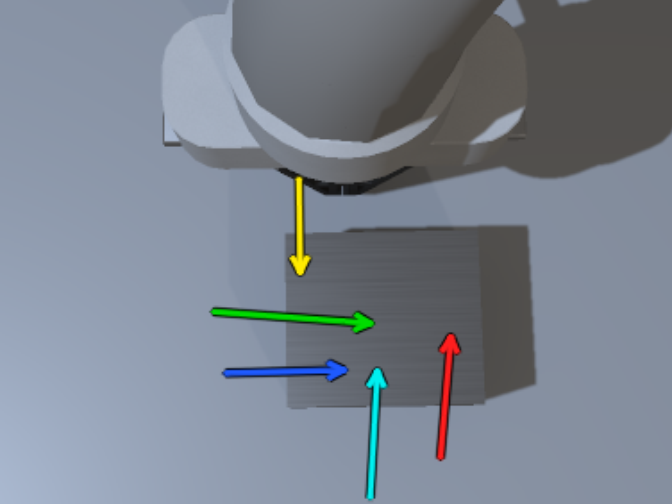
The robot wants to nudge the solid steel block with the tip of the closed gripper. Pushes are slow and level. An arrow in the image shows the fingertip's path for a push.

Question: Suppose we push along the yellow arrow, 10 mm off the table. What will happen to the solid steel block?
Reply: It slides, and turns counterclockwise by about 10° (seen from above).
